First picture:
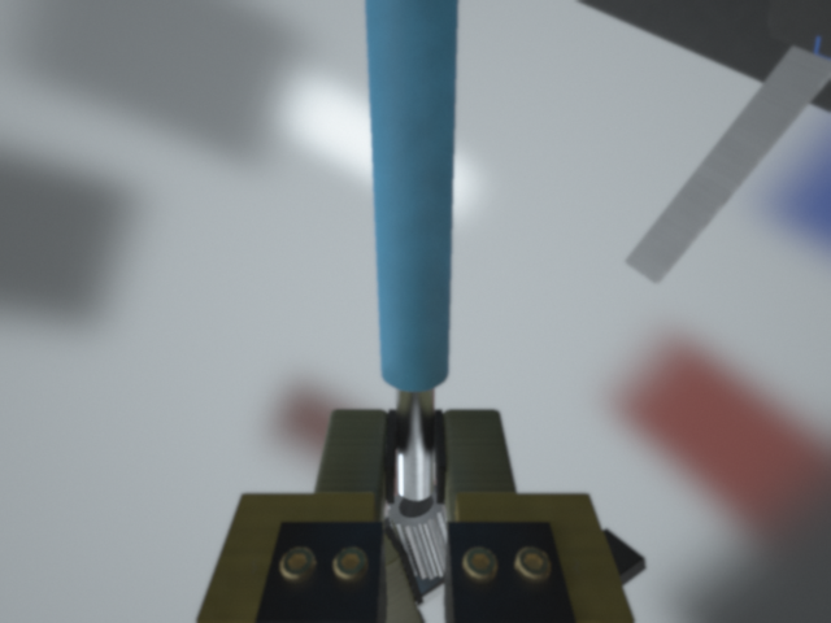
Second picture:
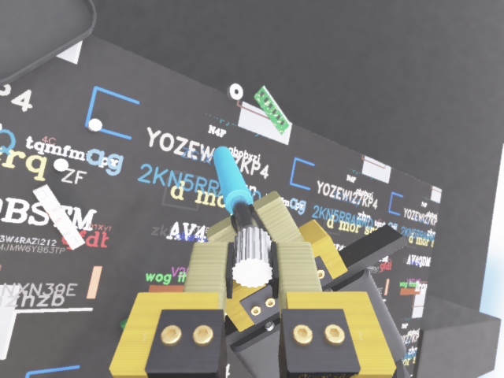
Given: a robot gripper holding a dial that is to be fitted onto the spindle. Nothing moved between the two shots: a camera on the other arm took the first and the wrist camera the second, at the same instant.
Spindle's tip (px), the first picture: [416, 486]
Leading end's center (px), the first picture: [416, 504]
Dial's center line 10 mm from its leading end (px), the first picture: [425, 533]
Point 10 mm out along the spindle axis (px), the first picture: [416, 515]
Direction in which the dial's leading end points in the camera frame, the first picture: [-0.25, -0.90, -0.35]
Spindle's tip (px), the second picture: [249, 234]
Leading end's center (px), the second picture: [252, 241]
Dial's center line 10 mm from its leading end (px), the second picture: [252, 258]
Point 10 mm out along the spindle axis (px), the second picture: [254, 246]
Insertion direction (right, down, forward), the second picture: [-0.18, -0.36, 0.92]
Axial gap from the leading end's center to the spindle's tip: 6.0 mm
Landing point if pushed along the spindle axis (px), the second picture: [249, 234]
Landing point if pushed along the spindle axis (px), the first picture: [416, 486]

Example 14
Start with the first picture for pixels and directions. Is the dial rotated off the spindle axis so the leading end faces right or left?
Left

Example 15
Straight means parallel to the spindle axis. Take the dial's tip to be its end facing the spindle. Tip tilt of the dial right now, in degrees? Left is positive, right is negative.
+14°

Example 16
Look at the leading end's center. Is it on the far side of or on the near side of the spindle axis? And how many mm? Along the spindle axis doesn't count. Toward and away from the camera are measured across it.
0.0 mm

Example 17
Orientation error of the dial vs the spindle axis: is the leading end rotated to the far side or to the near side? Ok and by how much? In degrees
5° to the far side

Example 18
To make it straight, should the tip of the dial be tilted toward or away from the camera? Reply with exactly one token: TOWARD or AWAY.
TOWARD
